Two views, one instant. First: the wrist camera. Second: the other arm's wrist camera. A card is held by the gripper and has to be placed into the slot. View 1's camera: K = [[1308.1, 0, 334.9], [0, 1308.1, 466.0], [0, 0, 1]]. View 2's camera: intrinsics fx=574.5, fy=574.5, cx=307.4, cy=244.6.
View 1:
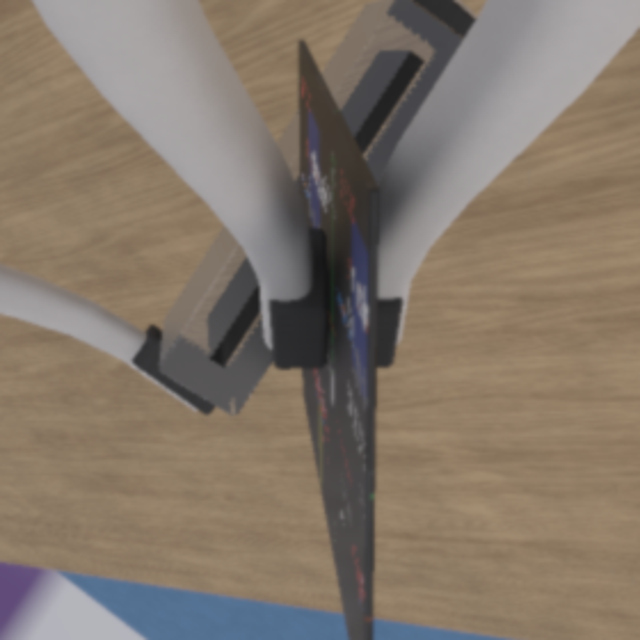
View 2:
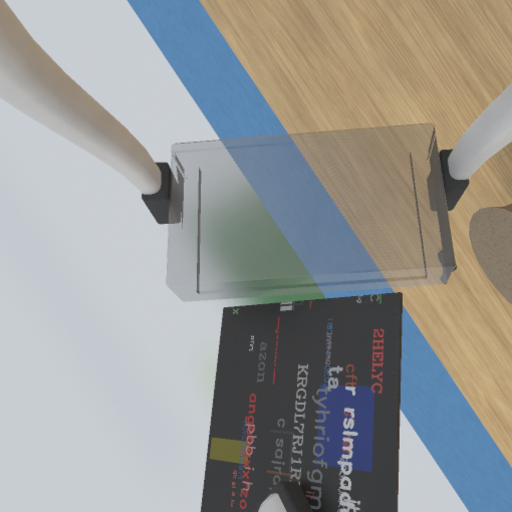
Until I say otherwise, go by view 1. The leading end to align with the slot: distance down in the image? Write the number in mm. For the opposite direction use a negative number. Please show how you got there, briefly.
Leading end at (303, 226), slot at (314, 213)
Gap along the axis ≈ 4.1 mm
Pushed straight in, it lands at (301, 222)
Its miss has a component of 8.9 px down in the image
Scale that way ≈ 6.59 px/mm
Offset = 8.9 / 6.59 = 1.4 mm
Answer: -1.4
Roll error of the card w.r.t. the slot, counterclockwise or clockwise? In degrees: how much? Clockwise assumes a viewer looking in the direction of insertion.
35 deg counterclockwise
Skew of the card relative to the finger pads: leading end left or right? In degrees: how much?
4 deg left
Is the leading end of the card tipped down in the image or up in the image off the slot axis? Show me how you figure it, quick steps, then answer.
Leading end at (303, 226)
50 mm back along its center line: (334, 343)
If it were straight, that would be at (338, 281)
The difference has a component of 62.5 px down in the image
At about 8.57 px/mm, that's 62.5 / 8.57 = 7.3 mm
Its back end leans asin(7.3 / 50) = 8° that way, so its leading end points up in the image
Answer: up
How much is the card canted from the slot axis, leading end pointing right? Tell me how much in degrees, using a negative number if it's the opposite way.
0
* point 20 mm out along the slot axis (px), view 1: (327, 230)
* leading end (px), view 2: (302, 300)
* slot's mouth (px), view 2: (311, 285)
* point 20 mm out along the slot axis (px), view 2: (316, 368)
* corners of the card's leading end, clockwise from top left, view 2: (226, 306), (394, 292), (397, 293), (229, 307)
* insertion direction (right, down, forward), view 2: [-0.05, -0.93, 0.36]
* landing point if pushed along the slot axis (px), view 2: (301, 284)
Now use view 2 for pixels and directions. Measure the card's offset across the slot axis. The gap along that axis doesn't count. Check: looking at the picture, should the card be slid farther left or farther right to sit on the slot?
Farther right
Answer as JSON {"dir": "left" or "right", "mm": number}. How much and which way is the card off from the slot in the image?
{"dir": "left", "mm": 2.3}
